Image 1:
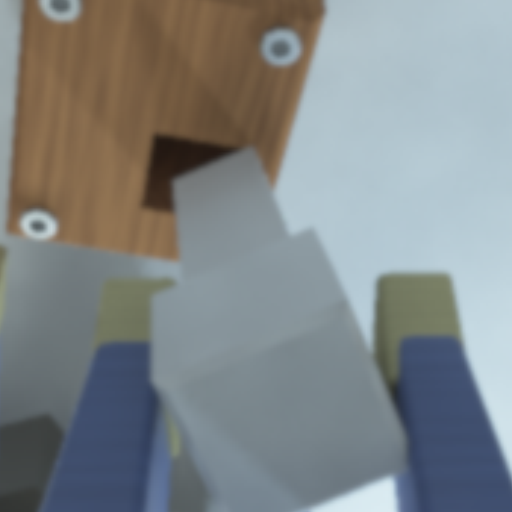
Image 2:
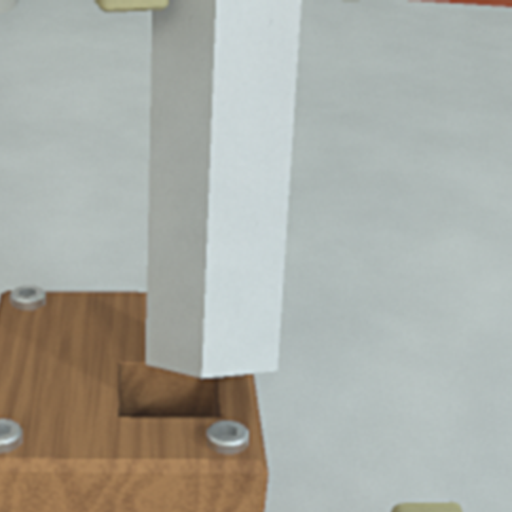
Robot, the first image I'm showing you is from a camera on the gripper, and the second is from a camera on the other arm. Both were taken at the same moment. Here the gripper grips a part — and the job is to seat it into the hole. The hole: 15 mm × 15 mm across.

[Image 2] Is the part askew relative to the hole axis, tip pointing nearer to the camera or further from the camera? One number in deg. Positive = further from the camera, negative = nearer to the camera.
-22
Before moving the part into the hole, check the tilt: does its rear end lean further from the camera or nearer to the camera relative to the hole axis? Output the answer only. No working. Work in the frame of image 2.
Further
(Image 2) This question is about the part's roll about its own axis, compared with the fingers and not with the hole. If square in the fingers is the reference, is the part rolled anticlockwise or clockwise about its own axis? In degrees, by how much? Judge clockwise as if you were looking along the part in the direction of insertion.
Anticlockwise, 21°
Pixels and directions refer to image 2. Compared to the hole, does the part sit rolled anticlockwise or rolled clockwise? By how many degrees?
Anticlockwise, 34°
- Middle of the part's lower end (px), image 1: [230, 202]
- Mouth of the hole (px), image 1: [193, 179]
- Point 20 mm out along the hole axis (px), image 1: [187, 261]
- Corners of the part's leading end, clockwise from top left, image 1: [172, 180], [253, 145], [286, 222], [208, 256]
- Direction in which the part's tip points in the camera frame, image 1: [-0.12, -0.39, 0.91]
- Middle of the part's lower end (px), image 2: [210, 367]
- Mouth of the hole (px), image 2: [168, 388]
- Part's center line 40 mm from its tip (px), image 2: [223, 65]
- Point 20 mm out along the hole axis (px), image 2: [171, 262]
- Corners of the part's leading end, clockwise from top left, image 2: [145, 364], [218, 358], [277, 370], [202, 377]
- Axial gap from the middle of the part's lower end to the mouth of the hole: 3.8 mm
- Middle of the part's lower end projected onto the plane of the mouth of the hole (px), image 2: [209, 389]
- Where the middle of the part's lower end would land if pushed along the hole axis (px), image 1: [230, 187]
